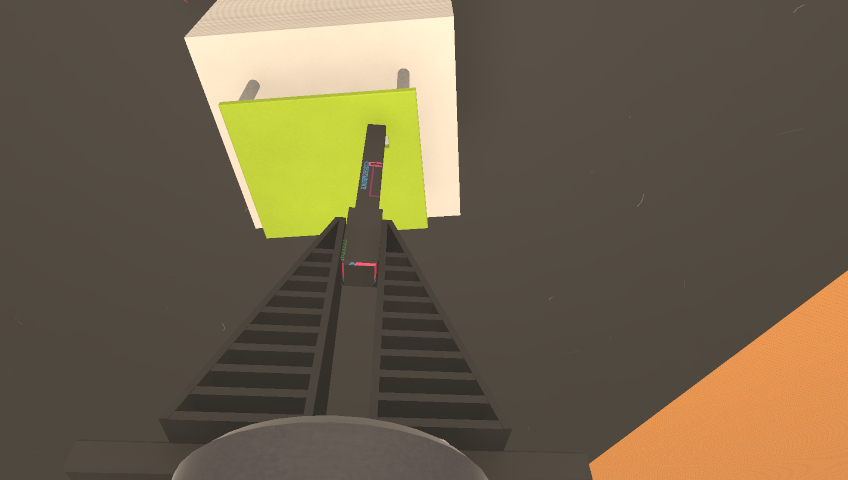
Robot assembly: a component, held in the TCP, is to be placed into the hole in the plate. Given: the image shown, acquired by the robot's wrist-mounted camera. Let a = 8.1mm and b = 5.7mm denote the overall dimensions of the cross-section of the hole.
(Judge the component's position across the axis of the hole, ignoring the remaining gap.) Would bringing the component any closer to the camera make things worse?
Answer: Yes
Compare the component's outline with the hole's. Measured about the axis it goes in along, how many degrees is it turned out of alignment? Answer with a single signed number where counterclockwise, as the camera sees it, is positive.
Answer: -9 degrees
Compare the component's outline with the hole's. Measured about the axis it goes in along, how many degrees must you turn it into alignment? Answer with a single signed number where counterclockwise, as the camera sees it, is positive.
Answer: +9 degrees
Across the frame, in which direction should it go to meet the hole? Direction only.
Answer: right
